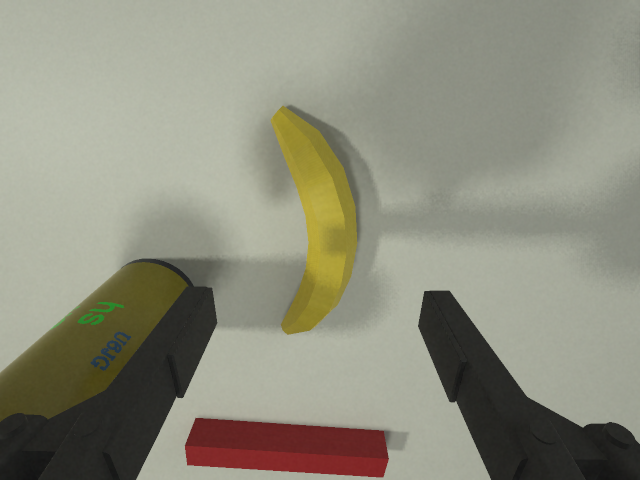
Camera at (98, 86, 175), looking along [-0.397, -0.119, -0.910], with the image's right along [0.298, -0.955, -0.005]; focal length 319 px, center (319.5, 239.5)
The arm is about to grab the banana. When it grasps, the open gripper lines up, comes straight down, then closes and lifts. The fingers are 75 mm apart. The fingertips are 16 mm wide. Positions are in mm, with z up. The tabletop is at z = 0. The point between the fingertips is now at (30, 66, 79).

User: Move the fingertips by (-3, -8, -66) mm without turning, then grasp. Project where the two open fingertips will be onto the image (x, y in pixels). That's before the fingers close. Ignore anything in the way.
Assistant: (264, 242) and (398, 245)

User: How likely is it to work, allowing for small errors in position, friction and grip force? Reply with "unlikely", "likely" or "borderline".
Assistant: borderline

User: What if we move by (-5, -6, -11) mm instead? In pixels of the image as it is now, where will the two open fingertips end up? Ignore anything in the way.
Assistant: (236, 302) and (421, 305)

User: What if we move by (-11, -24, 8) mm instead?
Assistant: (269, 359) and (474, 362)

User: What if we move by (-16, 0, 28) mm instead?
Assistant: (179, 400) and (424, 404)

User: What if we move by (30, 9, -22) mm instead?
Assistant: (221, 203) and (415, 207)

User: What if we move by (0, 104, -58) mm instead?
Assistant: (41, 182) and (194, 184)

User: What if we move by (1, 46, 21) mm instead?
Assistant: (35, 304) and (295, 308)

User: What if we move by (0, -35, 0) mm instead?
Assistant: (307, 328) and (505, 331)
